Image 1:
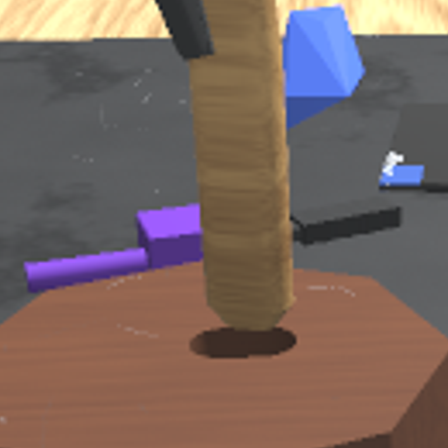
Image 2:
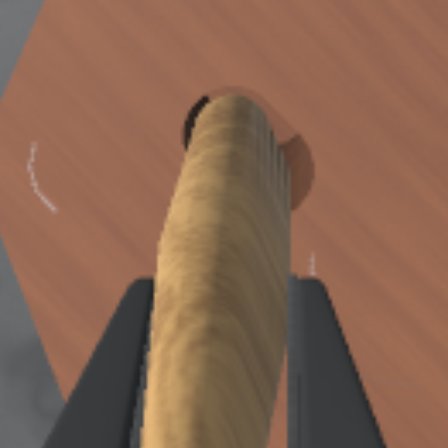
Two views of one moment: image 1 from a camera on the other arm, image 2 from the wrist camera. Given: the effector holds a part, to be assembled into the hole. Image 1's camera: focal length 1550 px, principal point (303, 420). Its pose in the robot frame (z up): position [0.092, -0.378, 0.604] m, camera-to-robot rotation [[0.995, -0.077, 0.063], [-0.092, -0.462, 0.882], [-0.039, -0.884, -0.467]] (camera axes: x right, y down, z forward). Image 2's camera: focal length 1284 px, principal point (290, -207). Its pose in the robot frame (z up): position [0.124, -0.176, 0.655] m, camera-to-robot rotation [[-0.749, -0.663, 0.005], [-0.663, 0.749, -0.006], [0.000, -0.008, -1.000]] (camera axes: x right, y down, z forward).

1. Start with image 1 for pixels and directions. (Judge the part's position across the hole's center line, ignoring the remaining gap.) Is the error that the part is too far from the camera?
No
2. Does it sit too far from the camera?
No.
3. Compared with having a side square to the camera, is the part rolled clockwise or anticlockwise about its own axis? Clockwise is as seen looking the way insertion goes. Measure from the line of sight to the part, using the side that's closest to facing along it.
Clockwise
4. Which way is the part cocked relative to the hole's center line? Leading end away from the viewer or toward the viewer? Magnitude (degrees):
0°
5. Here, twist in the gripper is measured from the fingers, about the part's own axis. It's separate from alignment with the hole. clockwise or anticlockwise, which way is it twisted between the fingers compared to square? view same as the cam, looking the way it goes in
anticlockwise
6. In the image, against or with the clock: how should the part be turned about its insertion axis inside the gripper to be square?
with the clock
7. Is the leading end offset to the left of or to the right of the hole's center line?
Right
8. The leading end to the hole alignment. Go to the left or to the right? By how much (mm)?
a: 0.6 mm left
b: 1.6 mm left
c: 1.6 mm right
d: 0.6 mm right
b
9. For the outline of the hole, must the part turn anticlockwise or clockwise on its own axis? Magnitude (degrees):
20° anticlockwise
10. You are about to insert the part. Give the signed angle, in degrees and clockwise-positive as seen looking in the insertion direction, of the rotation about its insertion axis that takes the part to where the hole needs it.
-20°
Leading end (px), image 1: (251, 322)
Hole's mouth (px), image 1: (242, 341)
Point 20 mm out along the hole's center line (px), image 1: (235, 230)
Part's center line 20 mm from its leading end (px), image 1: (244, 209)
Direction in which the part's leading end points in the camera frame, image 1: [0.04, 0.88, 0.47]
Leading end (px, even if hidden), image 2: (243, 147)
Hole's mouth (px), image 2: (248, 153)
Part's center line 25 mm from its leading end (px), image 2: (234, 212)
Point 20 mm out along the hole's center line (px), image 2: (242, 202)
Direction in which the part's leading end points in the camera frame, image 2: [0.00, 0.01, 1.00]
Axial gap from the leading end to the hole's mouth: 3.8 mm
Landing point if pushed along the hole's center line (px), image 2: (244, 138)
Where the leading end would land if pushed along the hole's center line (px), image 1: (252, 343)
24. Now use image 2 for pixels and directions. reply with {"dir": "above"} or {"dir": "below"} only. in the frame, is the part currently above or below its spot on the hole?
{"dir": "above"}
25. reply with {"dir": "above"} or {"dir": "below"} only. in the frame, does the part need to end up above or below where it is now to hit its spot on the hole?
{"dir": "below"}
